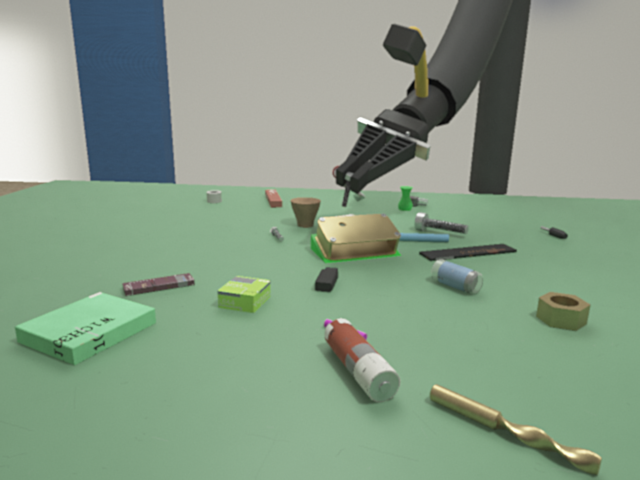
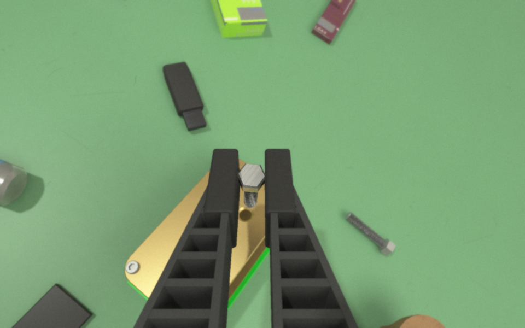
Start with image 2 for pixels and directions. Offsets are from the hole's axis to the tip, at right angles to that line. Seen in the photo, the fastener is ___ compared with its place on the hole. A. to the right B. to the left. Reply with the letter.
A
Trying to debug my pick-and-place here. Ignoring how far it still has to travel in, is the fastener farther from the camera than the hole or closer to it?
Closer
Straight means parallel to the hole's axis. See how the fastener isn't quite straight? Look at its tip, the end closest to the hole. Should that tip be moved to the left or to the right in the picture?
Right
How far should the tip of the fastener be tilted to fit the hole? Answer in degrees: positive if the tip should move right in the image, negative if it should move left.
+1.5°
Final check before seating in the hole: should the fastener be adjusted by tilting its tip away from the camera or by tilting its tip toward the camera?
It should be adjusted by tilting its tip 9.4° toward the camera.
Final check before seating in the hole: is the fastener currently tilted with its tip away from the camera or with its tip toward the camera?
It is tilted with its tip 9.4° away from the camera.
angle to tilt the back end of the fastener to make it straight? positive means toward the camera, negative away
-9.4°
